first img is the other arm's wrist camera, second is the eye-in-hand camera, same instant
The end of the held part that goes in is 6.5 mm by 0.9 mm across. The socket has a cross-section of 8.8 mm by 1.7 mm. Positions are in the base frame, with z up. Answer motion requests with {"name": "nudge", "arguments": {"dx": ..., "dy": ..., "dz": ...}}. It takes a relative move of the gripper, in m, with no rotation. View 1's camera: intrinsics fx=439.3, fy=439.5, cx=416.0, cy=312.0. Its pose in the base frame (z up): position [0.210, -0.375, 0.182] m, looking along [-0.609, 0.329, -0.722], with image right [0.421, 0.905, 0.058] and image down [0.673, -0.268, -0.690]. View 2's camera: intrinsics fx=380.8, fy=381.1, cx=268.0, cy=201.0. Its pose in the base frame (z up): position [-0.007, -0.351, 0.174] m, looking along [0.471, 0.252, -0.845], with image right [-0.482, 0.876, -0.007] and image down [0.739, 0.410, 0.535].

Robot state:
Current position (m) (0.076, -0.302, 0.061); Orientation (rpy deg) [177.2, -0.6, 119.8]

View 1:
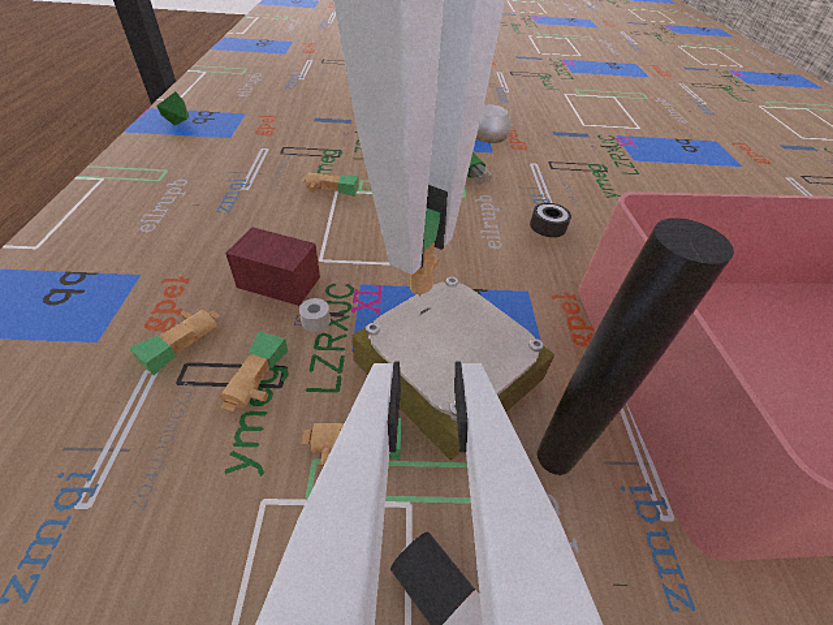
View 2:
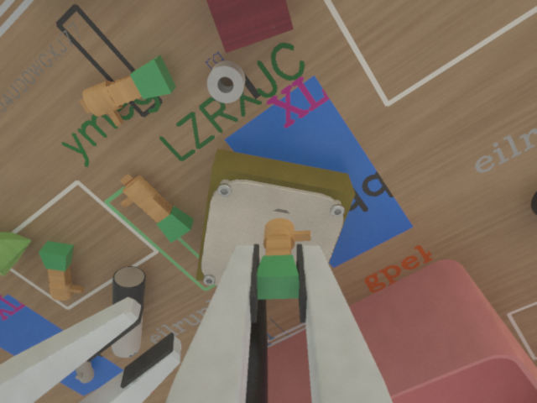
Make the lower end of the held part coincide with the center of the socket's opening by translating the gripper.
{"name": "nudge", "arguments": {"dx": 0.001, "dy": 0.002, "dz": -0.012}}
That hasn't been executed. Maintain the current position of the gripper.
{"name": "nudge", "arguments": {"dx": 0.000, "dy": 0.000, "dz": 0.000}}
